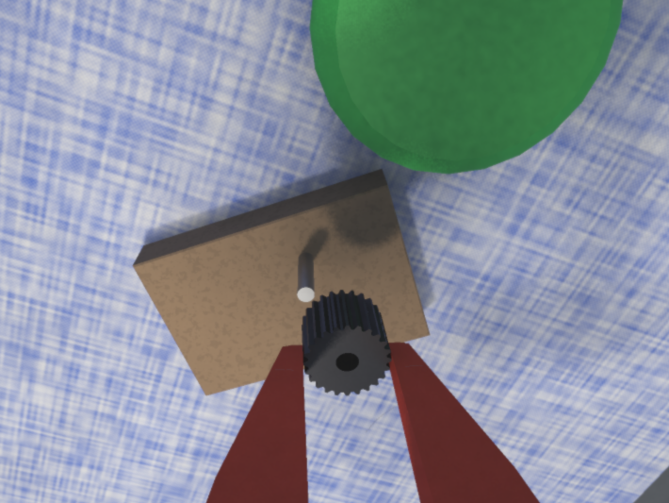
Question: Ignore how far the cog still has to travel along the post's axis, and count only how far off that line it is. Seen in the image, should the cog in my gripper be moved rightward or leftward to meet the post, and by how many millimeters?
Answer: Leftward, 11 mm
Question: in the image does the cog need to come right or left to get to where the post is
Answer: left
